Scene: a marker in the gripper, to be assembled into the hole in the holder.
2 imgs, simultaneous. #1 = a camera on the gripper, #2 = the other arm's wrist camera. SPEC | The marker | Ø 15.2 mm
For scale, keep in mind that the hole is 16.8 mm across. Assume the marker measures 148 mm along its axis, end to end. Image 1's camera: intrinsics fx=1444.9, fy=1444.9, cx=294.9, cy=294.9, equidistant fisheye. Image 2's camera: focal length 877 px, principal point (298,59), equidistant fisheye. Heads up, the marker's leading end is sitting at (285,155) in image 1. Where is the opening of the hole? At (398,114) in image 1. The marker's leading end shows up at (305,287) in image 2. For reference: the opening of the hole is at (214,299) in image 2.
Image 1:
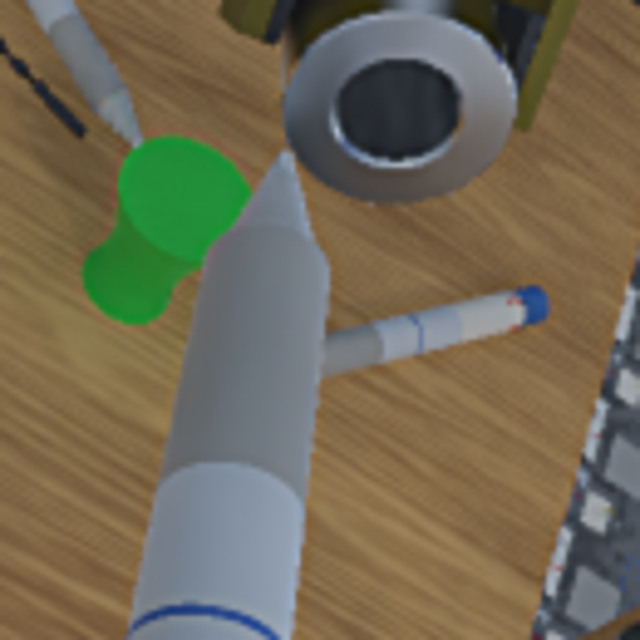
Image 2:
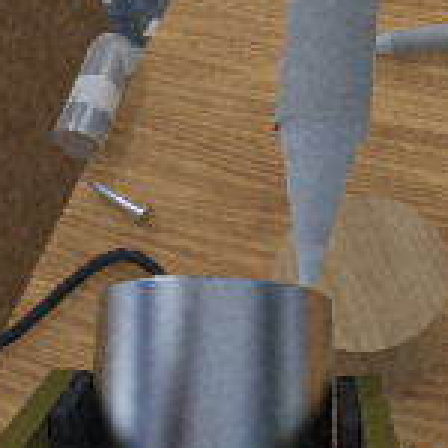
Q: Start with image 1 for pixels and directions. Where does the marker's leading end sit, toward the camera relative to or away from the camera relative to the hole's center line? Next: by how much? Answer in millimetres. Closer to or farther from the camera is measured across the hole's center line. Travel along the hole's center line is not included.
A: away, 3 mm
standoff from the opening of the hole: 4 mm
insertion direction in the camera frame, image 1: [-0.01, -0.68, 0.73]
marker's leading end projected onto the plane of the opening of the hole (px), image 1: (285,138)
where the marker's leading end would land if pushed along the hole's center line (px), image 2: (305,312)
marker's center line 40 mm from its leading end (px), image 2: (329,45)
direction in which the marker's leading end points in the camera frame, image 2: [-0.10, 0.89, -0.44]
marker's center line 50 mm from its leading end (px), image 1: (242,425)
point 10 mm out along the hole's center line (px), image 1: (403,160)
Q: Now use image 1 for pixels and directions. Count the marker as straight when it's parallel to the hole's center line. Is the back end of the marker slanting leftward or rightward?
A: It slants leftward.
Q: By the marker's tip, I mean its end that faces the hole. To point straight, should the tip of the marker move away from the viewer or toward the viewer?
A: toward
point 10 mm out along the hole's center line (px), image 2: (216,229)
